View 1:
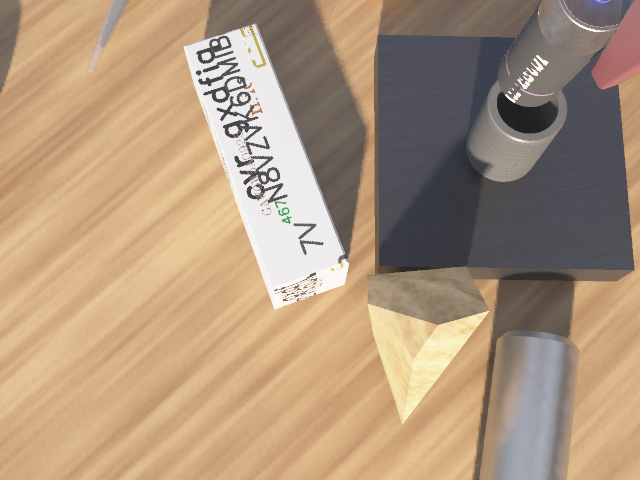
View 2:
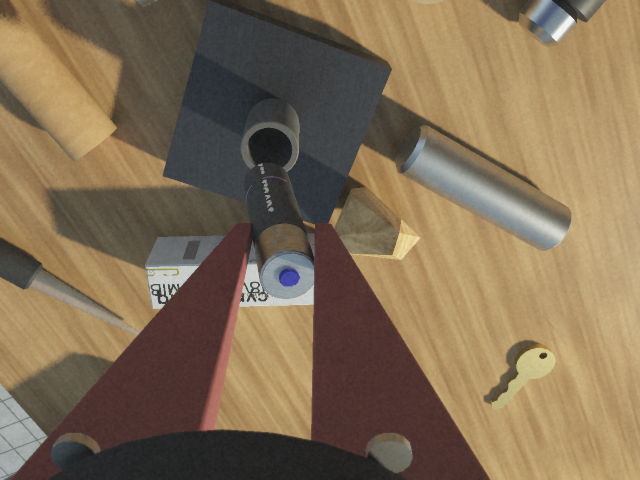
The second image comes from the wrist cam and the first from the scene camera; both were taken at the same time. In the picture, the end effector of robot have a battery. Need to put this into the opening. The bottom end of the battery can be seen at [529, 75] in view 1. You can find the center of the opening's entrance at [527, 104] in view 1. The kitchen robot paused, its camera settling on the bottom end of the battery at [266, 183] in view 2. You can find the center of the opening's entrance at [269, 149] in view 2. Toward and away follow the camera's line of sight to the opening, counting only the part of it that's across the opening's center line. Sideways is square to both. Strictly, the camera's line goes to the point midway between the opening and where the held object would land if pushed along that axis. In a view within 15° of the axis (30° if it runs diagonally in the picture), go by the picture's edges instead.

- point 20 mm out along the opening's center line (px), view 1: [550, 66]
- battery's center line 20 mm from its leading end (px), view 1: [553, 47]
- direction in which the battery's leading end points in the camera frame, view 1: [0.01, 0.10, 1.00]
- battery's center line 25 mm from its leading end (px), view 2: [276, 224]
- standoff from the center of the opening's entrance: 1.83 cm
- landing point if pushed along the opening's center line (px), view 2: [269, 162]
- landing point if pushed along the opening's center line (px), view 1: [510, 109]
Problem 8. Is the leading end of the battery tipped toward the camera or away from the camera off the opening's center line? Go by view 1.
away
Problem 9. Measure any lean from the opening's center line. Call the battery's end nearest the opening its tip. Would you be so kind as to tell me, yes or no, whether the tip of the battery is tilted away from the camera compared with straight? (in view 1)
Yes
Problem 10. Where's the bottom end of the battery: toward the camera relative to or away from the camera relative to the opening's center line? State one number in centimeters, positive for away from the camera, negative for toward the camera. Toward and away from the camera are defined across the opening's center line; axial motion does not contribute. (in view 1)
-0.34
